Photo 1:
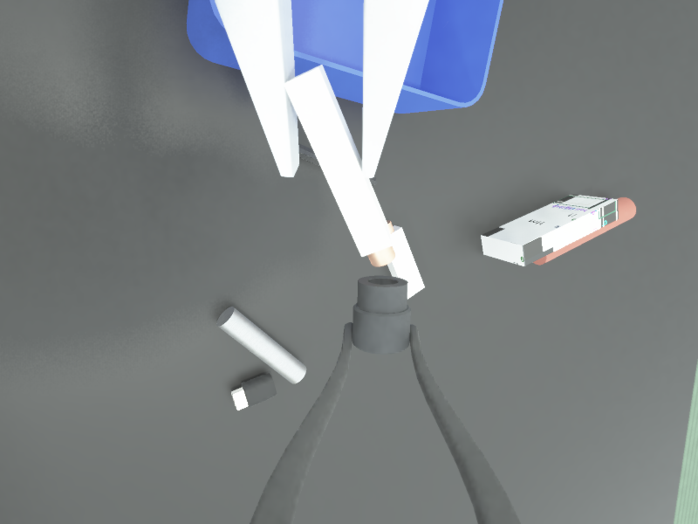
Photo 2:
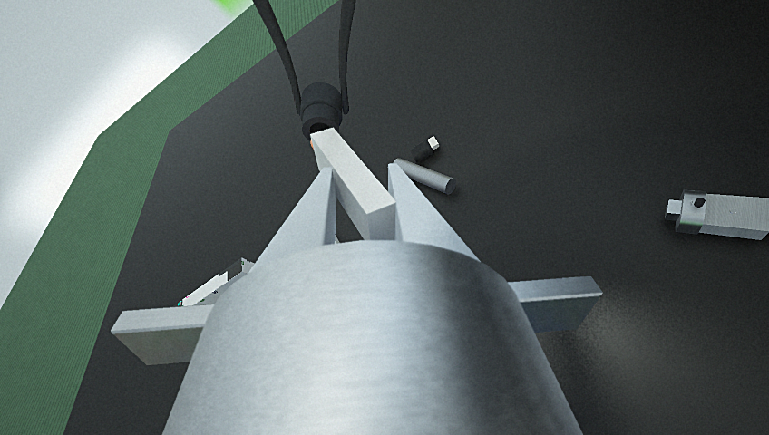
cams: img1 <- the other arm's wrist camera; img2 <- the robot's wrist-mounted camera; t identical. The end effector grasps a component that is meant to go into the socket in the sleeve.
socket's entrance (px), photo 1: [383, 281]
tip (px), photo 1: [383, 259]
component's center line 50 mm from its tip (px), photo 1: [325, 124]
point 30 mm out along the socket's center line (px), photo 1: [386, 196]
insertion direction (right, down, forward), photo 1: [-0.02, 0.98, 0.20]
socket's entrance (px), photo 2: [320, 131]
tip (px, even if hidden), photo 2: [319, 141]
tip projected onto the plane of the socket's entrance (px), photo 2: [320, 129]
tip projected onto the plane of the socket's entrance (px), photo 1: [383, 282]

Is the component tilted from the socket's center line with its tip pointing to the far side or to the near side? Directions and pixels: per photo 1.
far side

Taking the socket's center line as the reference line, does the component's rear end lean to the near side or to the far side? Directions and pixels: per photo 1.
near side

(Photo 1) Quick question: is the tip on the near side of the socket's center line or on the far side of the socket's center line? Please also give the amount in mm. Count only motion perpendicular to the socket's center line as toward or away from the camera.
near side, 1.4 mm

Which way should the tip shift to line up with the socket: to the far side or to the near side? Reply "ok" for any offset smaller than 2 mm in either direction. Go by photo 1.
ok

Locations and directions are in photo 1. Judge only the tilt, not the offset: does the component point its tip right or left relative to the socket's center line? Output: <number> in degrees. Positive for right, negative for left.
23

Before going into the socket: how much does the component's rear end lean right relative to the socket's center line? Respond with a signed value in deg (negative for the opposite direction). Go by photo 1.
-23

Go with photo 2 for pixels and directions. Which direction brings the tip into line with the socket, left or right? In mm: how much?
right, 0.3 mm
